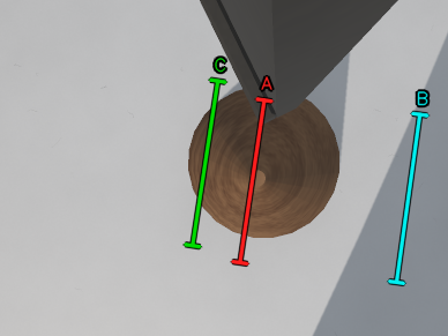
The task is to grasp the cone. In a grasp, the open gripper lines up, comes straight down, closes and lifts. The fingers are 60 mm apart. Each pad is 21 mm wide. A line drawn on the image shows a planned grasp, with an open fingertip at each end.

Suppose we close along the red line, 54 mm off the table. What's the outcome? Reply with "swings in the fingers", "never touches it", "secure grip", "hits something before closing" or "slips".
secure grip
